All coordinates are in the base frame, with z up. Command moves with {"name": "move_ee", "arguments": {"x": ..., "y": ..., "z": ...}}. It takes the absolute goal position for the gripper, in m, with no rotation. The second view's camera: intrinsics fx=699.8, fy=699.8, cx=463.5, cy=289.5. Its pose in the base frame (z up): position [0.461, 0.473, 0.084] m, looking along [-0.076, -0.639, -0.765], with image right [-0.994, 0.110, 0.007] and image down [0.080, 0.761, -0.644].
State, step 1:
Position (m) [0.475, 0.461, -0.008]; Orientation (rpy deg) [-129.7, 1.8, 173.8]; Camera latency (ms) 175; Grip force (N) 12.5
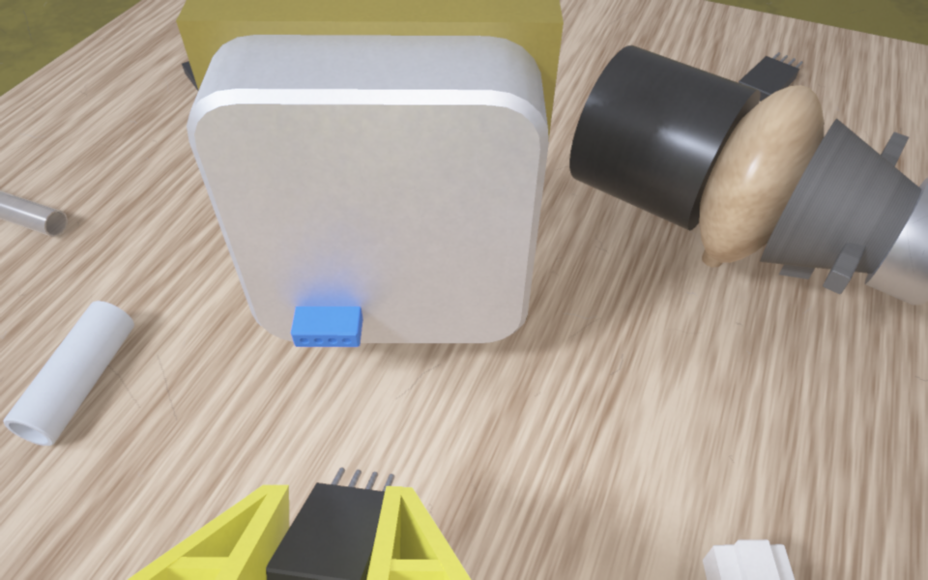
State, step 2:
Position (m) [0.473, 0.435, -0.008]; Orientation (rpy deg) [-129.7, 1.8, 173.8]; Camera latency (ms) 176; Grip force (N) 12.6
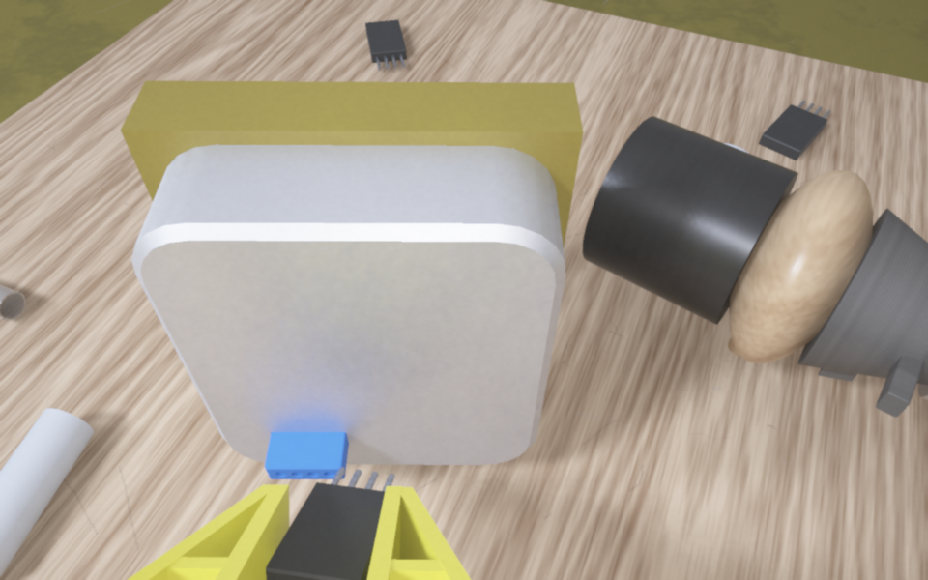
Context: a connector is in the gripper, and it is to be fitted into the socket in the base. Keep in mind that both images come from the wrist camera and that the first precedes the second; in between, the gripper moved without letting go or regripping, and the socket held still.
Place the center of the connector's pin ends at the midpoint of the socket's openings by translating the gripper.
{"name": "move_ee", "arguments": {"x": 0.483, "y": 0.432, "z": -0.012}}
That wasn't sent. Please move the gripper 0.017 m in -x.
{"name": "move_ee", "arguments": {"x": 0.456, "y": 0.435, "z": -0.008}}
